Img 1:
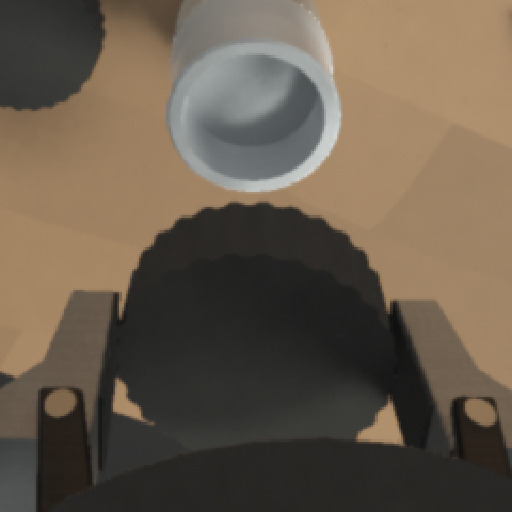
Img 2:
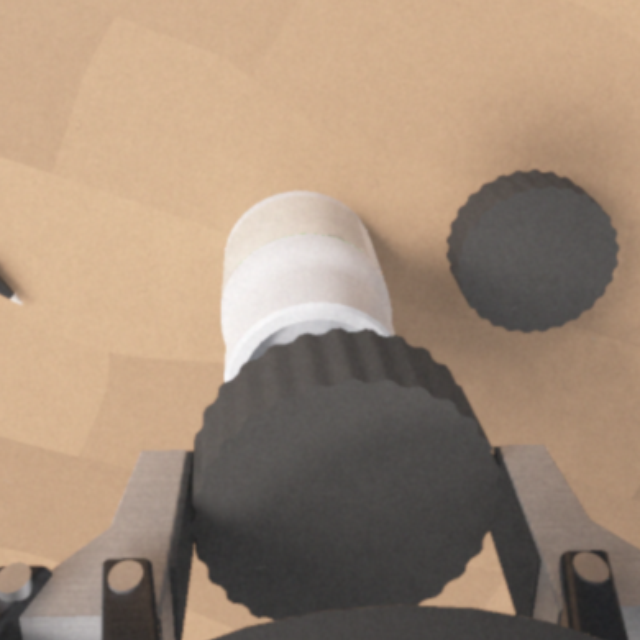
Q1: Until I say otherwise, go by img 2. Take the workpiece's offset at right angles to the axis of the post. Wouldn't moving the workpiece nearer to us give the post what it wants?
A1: No
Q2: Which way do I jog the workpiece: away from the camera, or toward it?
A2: away
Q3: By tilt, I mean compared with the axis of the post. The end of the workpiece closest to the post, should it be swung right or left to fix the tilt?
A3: It should be swung right.
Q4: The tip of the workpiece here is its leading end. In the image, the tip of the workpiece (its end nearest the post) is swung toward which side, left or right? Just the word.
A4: left
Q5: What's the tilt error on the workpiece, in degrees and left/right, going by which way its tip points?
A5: 3° left
